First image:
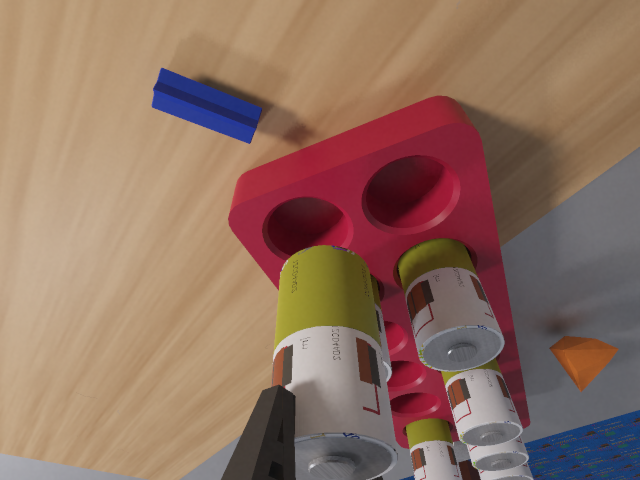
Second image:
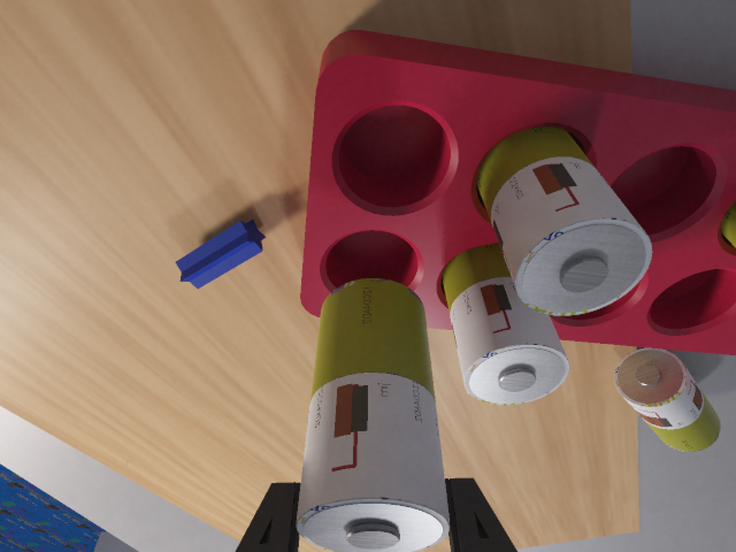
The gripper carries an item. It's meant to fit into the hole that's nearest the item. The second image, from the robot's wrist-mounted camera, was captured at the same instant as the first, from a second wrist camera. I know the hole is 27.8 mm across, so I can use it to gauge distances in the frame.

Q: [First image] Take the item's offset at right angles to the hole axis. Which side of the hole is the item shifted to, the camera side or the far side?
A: The camera side, 4 mm.
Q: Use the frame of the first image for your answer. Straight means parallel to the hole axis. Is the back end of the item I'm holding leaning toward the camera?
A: Yes.
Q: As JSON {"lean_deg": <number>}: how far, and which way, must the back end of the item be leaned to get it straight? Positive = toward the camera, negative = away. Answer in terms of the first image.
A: {"lean_deg": -2}
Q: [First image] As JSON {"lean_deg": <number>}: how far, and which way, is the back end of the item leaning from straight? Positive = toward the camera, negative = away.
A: {"lean_deg": 2}
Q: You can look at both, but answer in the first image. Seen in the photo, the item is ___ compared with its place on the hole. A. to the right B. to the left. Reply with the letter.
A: A
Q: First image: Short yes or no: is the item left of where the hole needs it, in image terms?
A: No
